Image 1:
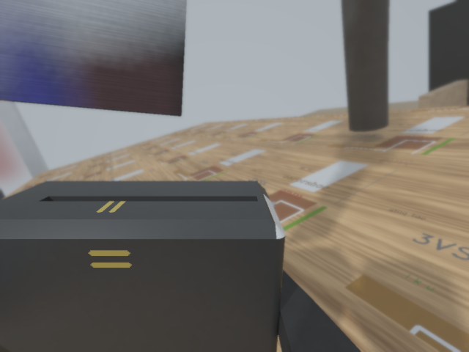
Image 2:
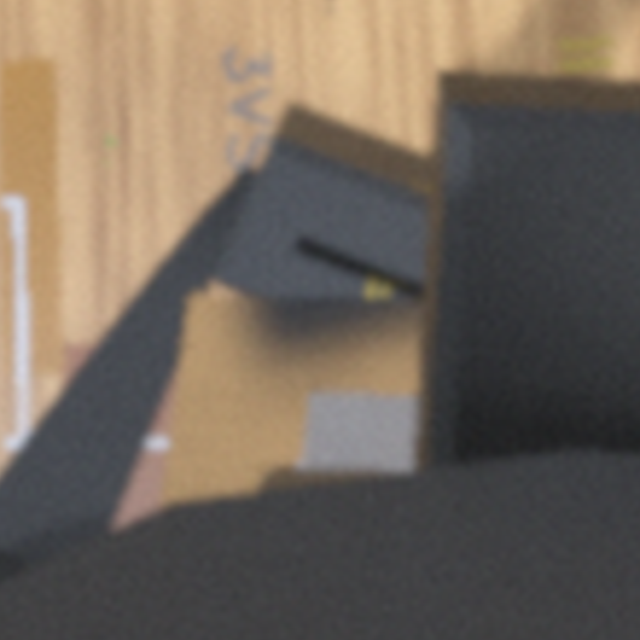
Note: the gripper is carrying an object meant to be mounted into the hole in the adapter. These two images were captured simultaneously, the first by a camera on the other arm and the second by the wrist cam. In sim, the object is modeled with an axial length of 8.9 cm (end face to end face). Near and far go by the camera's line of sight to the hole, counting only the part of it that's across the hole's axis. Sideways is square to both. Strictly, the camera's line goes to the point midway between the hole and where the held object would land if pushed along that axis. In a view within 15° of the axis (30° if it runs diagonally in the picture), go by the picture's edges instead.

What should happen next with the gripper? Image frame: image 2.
Tilt the object's back end 6 degrees left, pivoting on its tip. Turn it 19 degrees clockwise, as seen from its back end. Shift the object 14.4 mm right and 3.6 mm farther from the camera. Then guide it straight in.
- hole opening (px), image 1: (150, 198)
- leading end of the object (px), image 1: (59, 105)
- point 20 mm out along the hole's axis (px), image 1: (141, 101)
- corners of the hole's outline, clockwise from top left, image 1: (38, 201), (48, 196), (256, 196), (258, 201)
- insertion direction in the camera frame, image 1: [0.00, 0.96, 0.28]
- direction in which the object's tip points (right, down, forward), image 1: [-0.09, 0.96, 0.25]
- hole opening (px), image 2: (417, 291)
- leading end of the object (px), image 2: (331, 303)
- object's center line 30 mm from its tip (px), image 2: (344, 369)
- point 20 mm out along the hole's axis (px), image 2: (420, 328)
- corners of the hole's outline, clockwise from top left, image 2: (299, 235), (540, 330), (534, 346), (292, 251)
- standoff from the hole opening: 19.1 mm
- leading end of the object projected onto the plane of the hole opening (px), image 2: (335, 269)
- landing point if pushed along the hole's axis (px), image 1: (77, 201)
